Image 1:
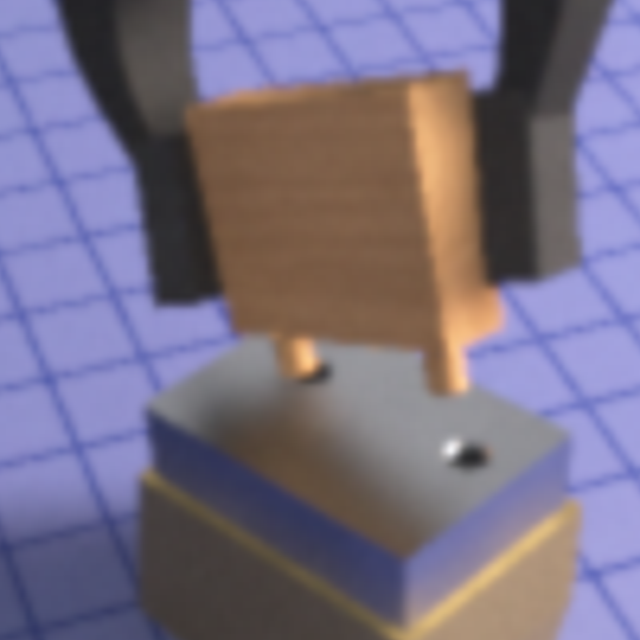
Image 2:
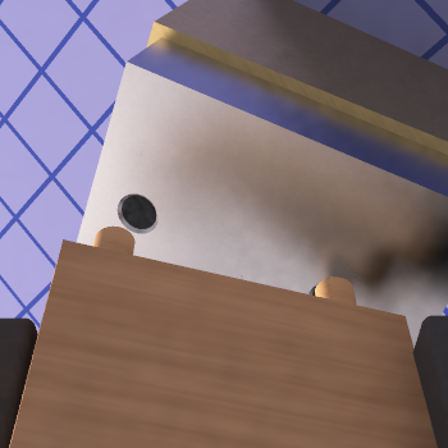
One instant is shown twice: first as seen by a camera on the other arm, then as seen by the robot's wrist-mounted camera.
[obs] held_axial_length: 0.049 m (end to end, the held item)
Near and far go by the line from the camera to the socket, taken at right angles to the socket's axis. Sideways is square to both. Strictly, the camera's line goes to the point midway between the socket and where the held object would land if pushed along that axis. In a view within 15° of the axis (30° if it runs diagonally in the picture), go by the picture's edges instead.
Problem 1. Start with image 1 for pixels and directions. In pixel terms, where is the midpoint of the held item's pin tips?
(368, 381)
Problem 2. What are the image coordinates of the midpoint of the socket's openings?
(387, 411)
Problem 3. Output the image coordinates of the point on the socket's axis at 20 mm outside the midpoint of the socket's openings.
(387, 317)
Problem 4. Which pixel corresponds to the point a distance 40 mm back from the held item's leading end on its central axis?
(326, 147)
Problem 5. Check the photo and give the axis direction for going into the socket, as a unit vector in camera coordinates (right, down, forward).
[0.08, 0.67, 0.74]
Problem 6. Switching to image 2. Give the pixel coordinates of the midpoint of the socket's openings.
(232, 257)
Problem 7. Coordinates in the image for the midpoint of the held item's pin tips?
(227, 263)
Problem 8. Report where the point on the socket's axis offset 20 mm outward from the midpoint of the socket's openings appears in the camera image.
(197, 322)
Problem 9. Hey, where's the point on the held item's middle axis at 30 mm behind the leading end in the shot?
(228, 428)
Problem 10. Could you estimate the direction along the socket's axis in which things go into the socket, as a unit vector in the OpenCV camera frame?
[0.29, -0.32, 0.90]
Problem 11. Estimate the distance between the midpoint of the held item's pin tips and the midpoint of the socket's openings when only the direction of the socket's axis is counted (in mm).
9 mm
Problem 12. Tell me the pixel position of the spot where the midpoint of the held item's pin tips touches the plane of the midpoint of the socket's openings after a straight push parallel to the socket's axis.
(241, 237)
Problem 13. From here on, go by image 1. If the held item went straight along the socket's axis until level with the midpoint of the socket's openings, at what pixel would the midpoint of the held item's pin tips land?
(368, 423)
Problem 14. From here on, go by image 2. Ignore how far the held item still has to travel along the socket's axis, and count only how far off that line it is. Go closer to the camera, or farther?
Farther.
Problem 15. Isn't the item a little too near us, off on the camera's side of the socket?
Yes
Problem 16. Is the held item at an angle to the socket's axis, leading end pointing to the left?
Yes
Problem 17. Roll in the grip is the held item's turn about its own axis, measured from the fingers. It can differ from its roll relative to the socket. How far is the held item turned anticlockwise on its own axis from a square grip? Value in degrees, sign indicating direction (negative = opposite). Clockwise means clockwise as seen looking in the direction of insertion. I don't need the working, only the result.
-18
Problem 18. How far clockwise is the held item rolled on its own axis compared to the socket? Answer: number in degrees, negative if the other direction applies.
+1
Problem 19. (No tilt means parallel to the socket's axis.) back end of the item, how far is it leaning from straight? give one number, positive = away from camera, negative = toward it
+6°
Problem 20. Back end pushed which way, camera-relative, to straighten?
Toward the camera.
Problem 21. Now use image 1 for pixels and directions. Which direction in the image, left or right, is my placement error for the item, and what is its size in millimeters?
Left, 3 mm
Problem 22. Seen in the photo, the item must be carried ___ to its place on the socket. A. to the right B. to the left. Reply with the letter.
A
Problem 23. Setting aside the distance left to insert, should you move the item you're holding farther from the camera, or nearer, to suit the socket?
Farther
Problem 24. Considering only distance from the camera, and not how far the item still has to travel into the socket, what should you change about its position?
Move it farther from the camera
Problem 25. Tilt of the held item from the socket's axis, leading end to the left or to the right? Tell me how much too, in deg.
Right, 9°
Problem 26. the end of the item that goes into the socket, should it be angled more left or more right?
left
